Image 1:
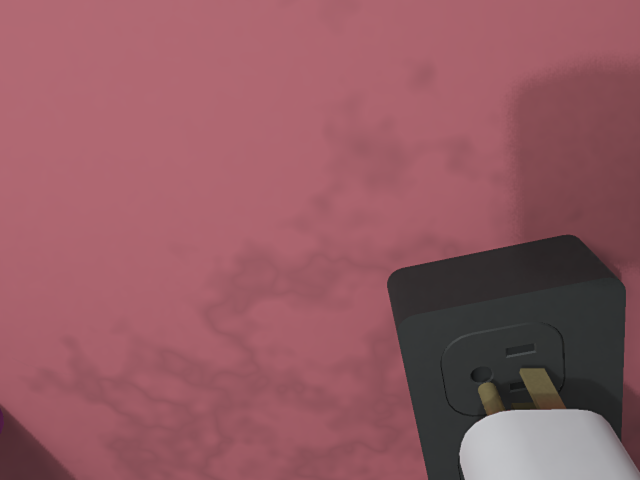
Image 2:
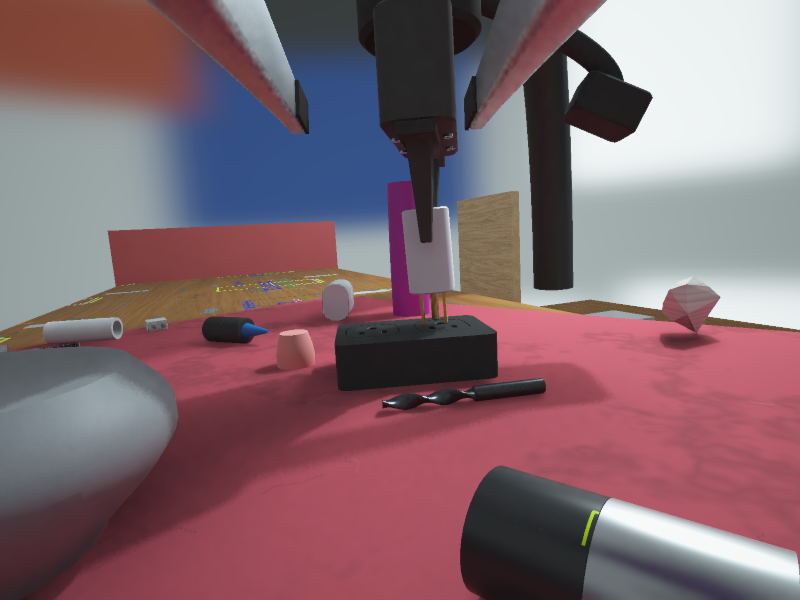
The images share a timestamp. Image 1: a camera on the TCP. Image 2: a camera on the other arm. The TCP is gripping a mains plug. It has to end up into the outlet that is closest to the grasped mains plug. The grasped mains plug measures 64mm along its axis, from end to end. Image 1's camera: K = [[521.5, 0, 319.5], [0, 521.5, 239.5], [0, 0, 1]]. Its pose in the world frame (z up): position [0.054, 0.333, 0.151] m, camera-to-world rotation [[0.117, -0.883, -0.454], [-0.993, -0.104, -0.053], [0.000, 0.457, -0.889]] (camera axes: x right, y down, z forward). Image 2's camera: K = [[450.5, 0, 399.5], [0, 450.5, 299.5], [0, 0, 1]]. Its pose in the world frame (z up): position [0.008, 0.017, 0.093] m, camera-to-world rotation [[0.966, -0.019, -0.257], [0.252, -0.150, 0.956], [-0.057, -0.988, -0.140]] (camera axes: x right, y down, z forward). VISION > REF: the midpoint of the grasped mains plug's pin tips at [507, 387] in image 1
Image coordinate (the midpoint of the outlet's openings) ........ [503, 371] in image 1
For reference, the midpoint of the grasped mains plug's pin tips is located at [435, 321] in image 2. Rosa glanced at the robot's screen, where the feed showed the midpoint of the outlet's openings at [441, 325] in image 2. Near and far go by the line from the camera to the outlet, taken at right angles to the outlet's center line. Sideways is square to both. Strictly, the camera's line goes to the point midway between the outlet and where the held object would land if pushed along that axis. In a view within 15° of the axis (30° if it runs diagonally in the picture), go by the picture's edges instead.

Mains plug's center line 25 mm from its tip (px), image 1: [543, 467]
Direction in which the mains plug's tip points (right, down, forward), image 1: [-0.02, -0.49, 0.87]
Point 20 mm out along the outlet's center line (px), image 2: [439, 291]
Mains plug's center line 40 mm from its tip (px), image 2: [429, 252]
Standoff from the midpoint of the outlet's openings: 2.5 mm
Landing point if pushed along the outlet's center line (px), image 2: [435, 325]
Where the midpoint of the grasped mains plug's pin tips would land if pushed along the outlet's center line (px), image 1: [504, 380]

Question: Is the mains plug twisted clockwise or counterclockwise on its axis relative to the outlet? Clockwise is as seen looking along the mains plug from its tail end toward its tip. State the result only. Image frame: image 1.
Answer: Clockwise

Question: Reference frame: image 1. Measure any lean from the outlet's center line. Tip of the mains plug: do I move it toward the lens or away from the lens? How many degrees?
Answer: Away from the lens, 3°

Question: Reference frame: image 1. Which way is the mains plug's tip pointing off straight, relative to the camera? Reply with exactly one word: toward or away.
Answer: toward

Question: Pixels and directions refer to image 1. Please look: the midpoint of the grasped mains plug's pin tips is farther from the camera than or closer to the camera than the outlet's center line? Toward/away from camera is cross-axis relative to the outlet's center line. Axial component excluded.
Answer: Farther

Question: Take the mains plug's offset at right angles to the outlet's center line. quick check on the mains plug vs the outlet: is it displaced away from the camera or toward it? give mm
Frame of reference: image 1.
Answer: away from the camera, 3.3 mm

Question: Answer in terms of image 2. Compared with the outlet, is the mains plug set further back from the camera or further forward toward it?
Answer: Further forward

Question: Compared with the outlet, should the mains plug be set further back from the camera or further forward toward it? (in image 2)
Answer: Further back
